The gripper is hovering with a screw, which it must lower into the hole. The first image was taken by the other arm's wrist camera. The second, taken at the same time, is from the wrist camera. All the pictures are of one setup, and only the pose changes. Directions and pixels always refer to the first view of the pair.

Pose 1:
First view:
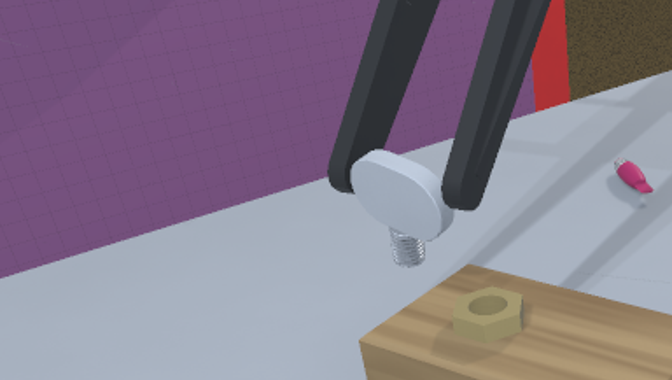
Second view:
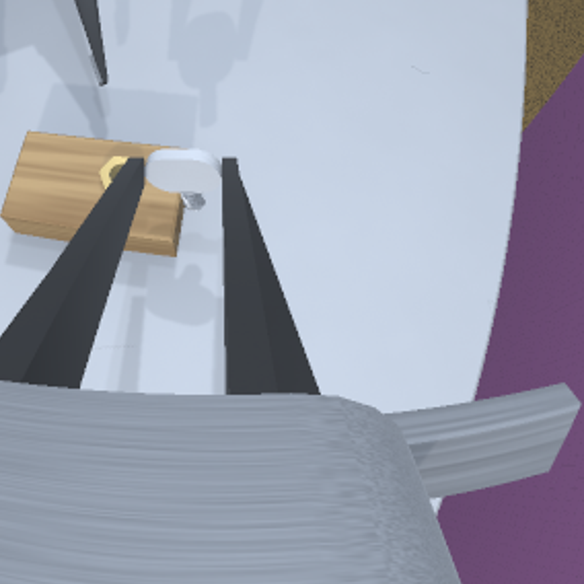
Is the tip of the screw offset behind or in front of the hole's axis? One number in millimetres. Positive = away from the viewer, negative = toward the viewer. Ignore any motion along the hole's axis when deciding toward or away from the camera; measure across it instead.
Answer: 26.9
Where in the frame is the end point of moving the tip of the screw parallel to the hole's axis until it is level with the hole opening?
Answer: (410, 261)

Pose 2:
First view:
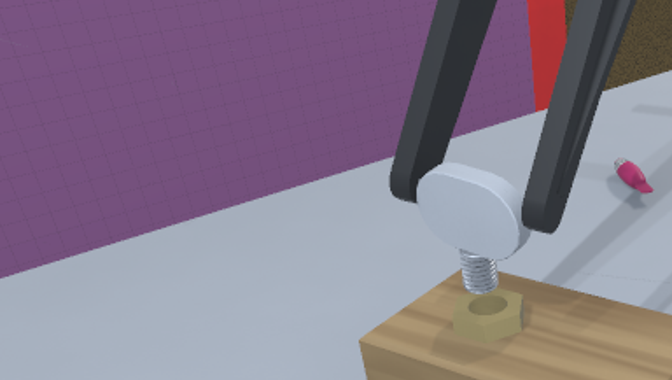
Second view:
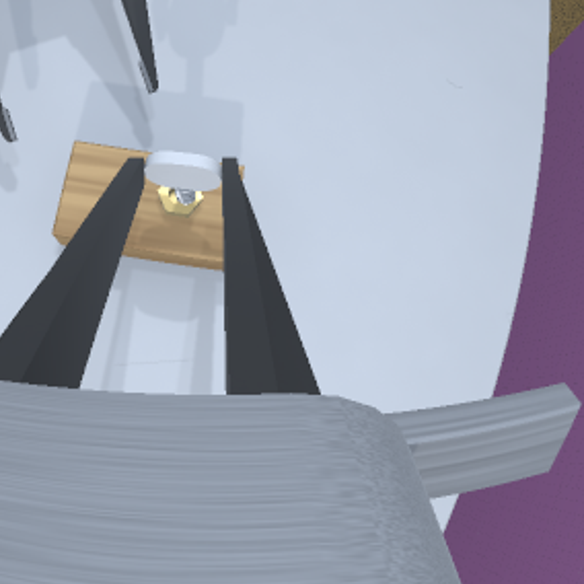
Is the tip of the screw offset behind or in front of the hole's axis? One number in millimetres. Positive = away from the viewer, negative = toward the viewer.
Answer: 2.7
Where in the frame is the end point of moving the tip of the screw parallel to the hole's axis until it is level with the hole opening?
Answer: (483, 299)

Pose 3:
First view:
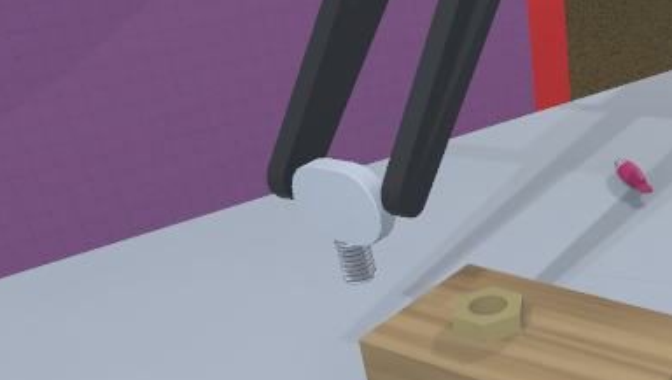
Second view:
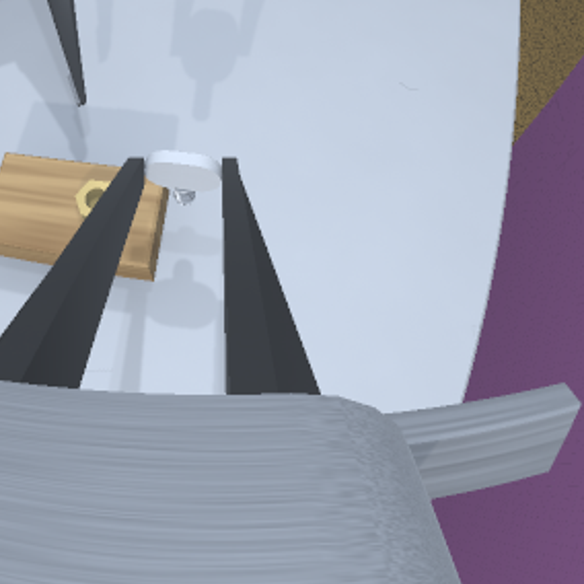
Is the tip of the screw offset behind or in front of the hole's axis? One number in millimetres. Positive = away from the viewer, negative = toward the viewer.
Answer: 20.1
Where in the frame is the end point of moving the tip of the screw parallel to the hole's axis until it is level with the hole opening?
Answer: (362, 282)

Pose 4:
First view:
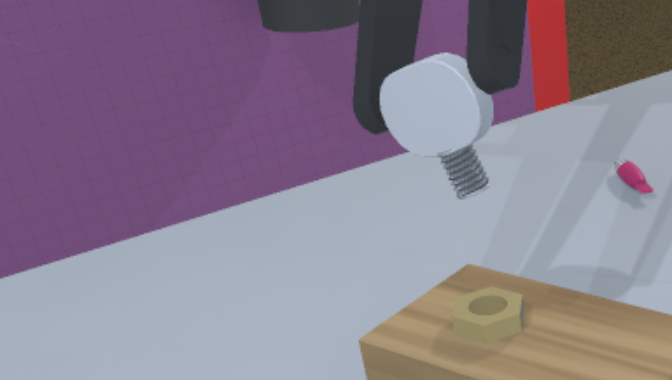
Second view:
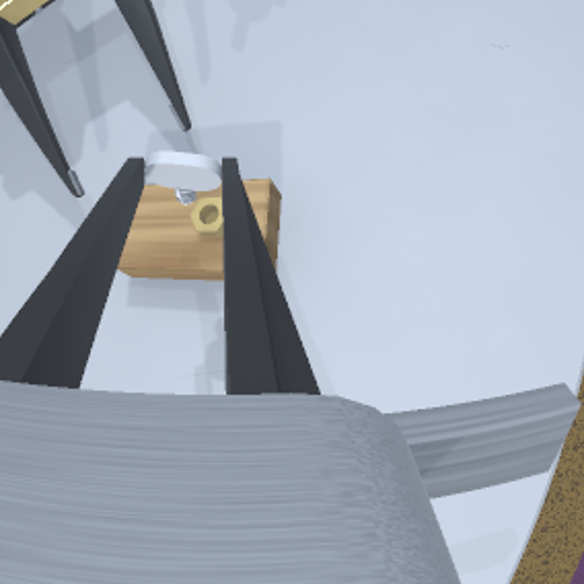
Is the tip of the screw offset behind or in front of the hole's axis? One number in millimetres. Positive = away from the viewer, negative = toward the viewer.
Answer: 2.9
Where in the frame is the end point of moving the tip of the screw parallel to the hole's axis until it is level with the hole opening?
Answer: (487, 298)

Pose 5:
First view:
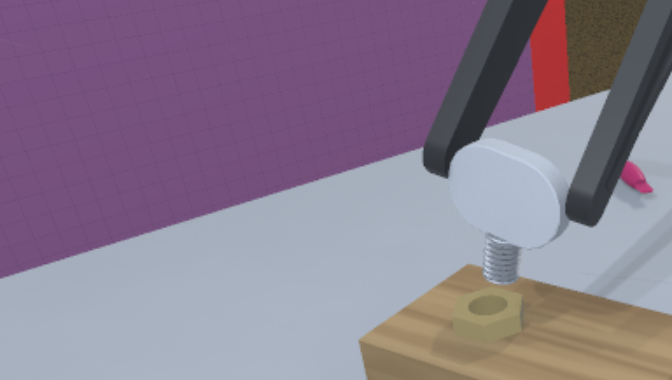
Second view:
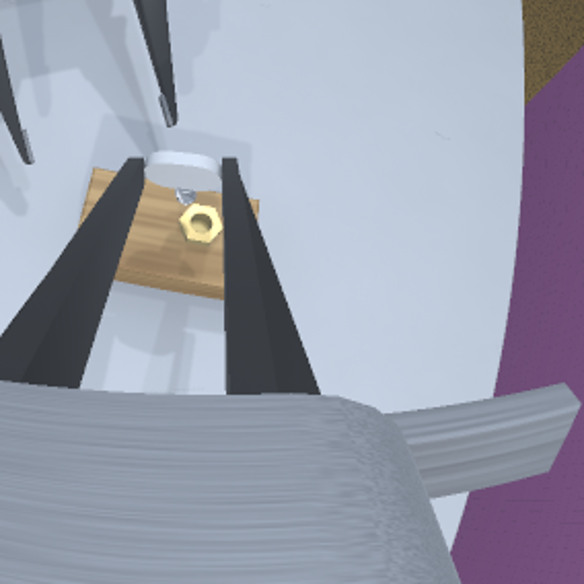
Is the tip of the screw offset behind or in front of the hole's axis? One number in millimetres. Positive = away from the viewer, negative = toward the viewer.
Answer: -8.9
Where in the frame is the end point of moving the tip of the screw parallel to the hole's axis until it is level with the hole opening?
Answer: (506, 323)
